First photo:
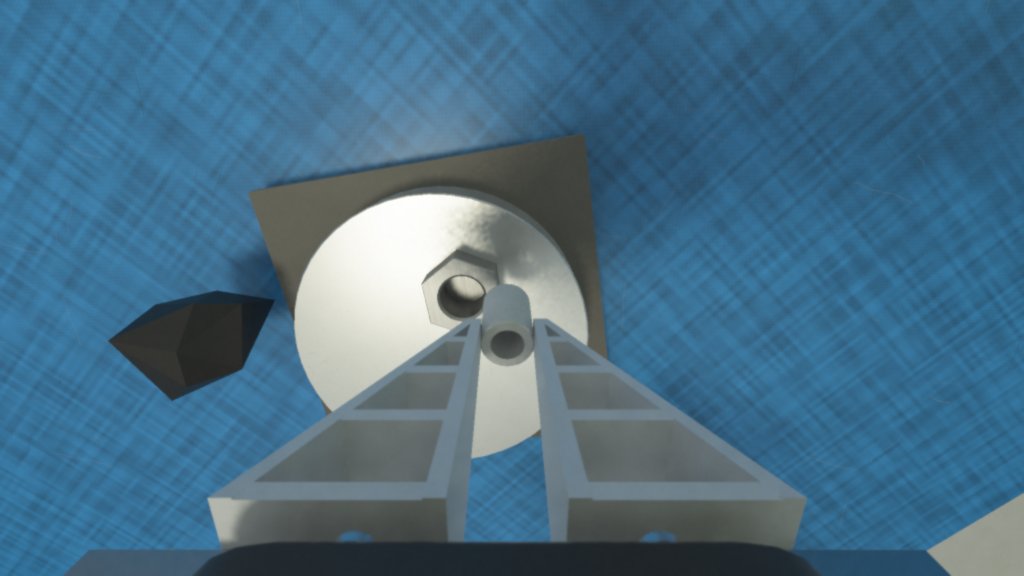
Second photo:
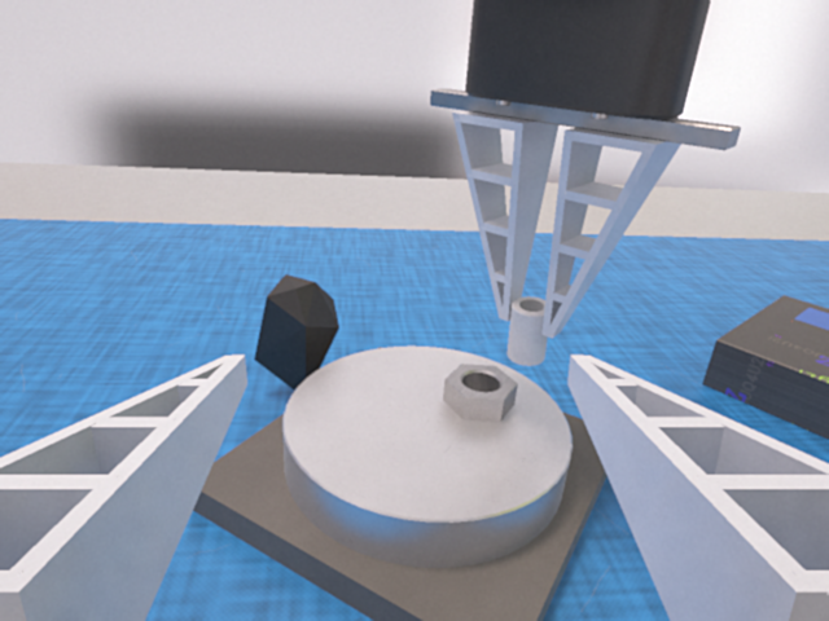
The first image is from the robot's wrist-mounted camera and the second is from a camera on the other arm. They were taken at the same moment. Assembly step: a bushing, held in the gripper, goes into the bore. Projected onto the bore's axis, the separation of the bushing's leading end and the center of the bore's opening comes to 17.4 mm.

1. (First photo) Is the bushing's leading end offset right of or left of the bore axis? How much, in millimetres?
Right, 15.2 mm
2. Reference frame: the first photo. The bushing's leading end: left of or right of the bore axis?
Right
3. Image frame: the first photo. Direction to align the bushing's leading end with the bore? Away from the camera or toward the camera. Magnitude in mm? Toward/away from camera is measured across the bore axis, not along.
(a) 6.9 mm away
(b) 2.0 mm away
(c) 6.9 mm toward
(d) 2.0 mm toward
a
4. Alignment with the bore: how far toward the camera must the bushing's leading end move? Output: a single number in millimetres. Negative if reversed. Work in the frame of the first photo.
-6.9
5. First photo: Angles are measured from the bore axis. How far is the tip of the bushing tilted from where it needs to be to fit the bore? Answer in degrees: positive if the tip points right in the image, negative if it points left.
-2°
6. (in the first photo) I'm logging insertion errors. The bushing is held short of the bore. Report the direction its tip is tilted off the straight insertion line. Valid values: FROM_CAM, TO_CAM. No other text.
TO_CAM
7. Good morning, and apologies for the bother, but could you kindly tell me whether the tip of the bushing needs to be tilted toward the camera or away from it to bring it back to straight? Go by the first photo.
Away
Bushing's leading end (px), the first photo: (506, 304)
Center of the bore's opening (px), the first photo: (462, 298)
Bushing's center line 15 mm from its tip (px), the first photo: (507, 329)
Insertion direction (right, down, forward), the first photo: [0.00, -0.33, 0.95]
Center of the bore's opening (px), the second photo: (481, 380)
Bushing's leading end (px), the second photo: (525, 354)
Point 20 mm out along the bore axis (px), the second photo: (487, 339)
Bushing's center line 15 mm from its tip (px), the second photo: (529, 323)
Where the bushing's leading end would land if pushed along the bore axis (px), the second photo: (519, 391)
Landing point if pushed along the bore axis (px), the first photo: (506, 286)
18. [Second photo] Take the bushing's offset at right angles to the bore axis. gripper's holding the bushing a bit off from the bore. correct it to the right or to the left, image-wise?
to the left
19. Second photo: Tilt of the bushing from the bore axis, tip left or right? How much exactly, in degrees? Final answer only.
Right, 2°
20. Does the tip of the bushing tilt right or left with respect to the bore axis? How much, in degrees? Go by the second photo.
Right, 2°
